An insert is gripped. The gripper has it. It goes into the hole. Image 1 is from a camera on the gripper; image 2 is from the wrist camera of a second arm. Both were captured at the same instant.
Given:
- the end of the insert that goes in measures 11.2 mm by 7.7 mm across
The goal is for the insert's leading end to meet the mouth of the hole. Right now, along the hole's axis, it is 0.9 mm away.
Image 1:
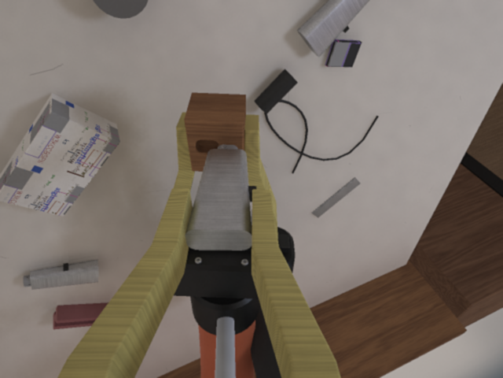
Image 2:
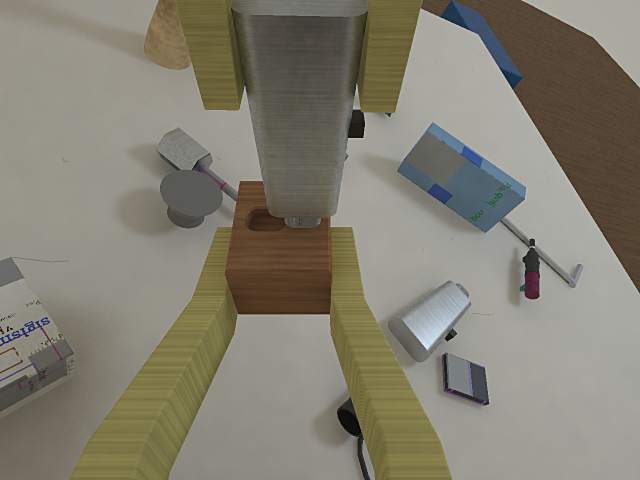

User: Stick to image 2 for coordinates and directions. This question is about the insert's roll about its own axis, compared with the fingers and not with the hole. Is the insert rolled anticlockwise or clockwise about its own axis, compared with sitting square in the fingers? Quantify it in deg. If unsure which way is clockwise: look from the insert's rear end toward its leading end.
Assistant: 0°
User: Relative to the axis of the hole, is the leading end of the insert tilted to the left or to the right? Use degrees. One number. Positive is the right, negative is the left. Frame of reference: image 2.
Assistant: -2
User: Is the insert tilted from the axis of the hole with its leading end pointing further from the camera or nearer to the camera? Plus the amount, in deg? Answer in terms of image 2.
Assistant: 5° nearer
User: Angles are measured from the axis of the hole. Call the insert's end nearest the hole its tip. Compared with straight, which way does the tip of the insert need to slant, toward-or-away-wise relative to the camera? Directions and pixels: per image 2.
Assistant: Away from the camera
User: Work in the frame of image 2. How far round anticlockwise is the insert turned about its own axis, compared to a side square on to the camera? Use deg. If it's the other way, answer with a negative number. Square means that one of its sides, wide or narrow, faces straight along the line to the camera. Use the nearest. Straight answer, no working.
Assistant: -2
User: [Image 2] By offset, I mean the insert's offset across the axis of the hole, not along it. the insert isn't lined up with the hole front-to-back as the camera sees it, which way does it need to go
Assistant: back, away from the camera
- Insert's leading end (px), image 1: [227, 150]
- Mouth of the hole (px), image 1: [207, 147]
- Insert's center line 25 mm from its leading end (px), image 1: [224, 180]
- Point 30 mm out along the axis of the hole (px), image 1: [199, 188]
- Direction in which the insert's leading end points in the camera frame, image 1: [0.00, -0.67, 0.74]
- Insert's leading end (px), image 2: [302, 219]
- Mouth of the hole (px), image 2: [266, 218]
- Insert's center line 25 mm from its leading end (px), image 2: [301, 152]
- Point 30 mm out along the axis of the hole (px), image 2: [254, 143]
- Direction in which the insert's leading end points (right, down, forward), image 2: [-0.02, 0.67, 0.74]
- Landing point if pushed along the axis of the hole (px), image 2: [302, 220]
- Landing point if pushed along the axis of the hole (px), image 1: [227, 149]
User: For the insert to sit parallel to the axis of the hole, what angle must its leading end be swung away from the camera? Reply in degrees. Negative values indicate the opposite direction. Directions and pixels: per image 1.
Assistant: -5
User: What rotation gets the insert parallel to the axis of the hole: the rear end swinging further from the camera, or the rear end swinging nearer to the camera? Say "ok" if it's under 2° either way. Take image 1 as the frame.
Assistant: Further
